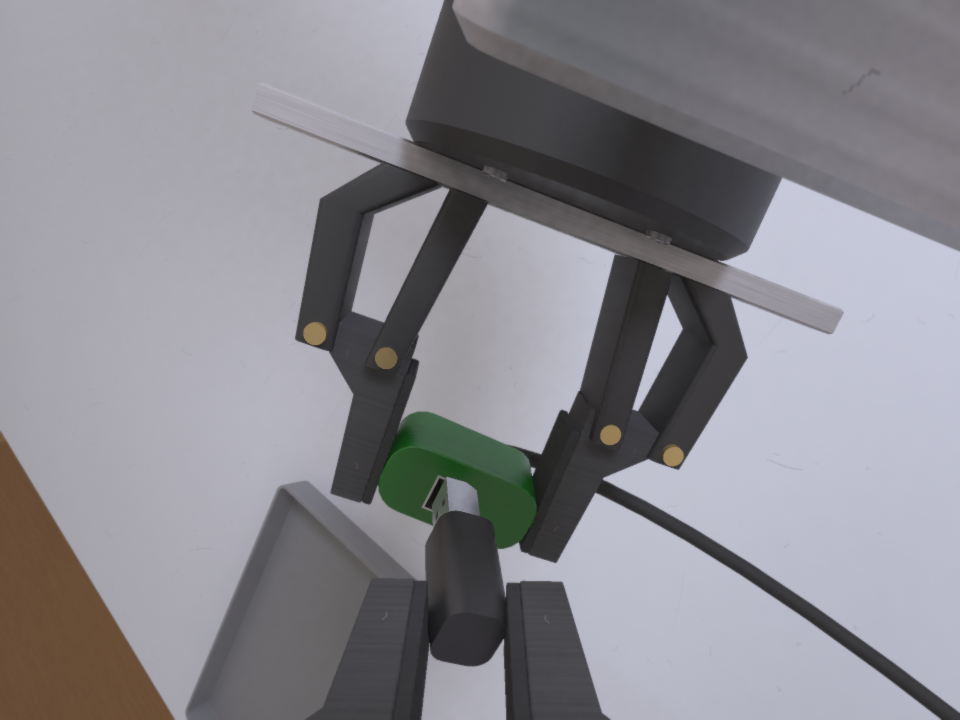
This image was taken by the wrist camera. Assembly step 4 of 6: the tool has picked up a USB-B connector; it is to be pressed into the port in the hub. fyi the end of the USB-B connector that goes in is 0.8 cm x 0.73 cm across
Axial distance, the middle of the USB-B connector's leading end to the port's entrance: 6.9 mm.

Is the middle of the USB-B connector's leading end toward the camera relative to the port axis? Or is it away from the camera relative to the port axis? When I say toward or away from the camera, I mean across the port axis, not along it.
toward
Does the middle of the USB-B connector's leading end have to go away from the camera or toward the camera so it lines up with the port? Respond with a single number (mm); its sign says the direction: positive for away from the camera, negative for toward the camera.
6
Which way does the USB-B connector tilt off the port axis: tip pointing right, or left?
left
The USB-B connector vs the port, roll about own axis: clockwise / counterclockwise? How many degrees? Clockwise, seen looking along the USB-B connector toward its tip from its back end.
counterclockwise, 2.1 degrees
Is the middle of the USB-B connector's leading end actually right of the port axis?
yes
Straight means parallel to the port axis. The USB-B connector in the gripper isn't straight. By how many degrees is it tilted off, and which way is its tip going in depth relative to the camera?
6.8°, tip toward the camera
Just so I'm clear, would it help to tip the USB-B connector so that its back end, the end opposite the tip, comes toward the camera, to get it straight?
Yes
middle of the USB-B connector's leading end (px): [455, 495]
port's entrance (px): [447, 498]
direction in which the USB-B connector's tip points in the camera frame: [-0.10, -0.46, 0.88]
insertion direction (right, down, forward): [0.01, -0.34, 0.94]
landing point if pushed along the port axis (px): [456, 477]
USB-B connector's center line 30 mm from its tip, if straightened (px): [446, 598]
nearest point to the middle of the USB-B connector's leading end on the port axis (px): [445, 516]
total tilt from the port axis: 9.5 degrees
